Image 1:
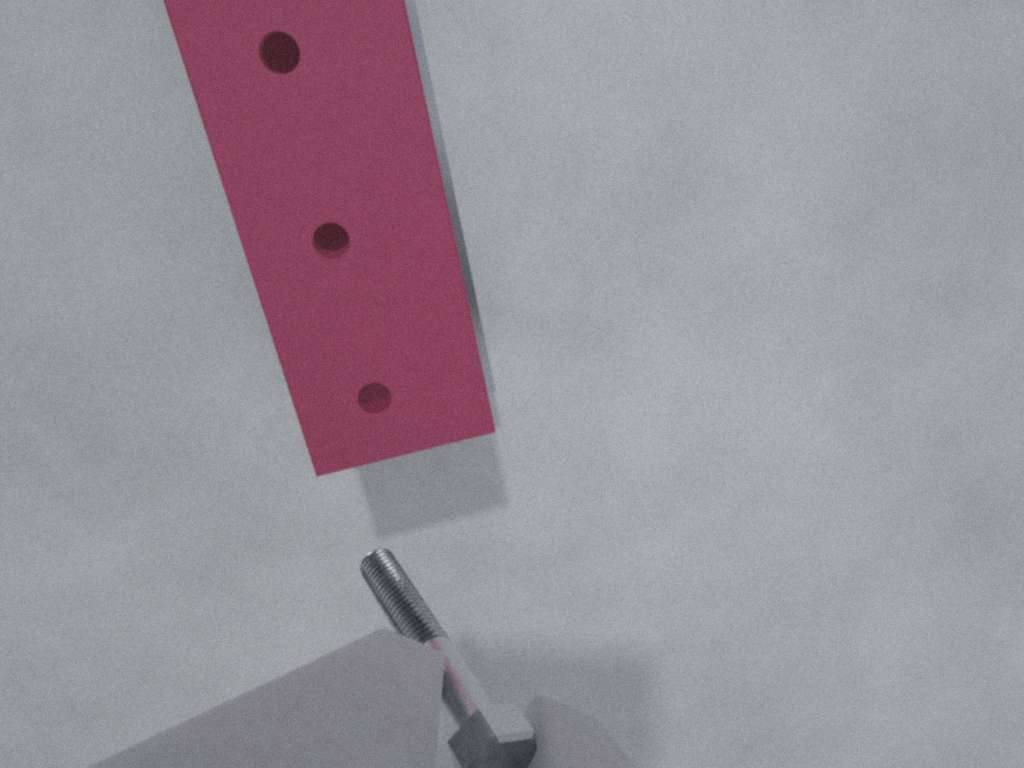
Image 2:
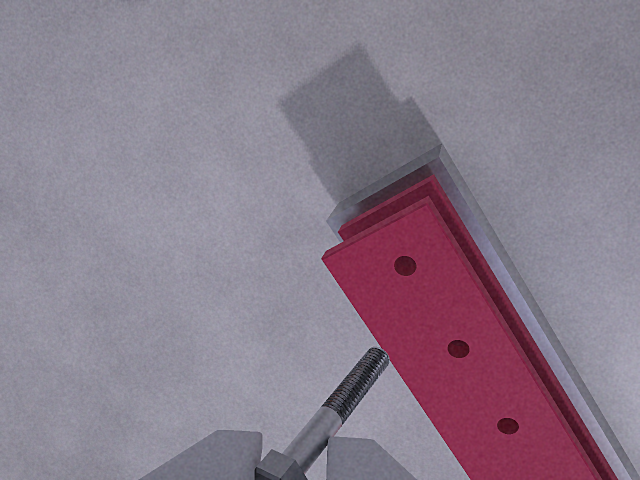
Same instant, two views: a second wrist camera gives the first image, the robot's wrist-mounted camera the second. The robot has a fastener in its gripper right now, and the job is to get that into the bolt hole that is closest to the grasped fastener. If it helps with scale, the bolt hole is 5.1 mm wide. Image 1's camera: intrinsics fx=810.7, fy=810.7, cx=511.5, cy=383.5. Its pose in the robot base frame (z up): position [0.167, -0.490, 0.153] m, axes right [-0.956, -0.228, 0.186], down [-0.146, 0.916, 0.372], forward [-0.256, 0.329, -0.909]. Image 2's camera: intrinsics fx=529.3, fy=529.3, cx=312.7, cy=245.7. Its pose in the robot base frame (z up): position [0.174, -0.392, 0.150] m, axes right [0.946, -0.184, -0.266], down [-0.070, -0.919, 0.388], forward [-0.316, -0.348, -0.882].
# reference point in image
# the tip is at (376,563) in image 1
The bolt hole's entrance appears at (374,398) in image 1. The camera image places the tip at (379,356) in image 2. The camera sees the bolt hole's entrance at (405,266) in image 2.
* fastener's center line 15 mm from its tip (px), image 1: (433,653)
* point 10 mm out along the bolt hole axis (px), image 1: (376,426)
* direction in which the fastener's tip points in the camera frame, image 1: [-0.48, -0.38, 0.79]
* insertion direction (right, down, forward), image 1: [-0.19, -0.37, 0.91]
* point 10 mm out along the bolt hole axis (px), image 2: (399,285)
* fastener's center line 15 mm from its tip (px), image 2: (330,417)
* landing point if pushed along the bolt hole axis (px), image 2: (406,256)
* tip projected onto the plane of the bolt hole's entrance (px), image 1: (367,412)
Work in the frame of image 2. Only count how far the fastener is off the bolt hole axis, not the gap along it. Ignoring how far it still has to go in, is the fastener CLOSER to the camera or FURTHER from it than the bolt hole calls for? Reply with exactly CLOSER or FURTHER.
CLOSER
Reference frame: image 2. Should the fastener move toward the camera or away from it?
away
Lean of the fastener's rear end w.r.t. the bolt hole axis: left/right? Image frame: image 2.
left
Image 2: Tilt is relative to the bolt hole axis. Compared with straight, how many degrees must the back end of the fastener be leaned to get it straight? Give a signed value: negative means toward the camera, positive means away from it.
-8°
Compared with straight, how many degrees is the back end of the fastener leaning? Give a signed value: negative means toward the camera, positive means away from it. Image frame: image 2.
+8°
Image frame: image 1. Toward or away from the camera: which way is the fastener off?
Away from the camera
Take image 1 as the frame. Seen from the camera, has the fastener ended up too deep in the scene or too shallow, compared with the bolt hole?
Too deep
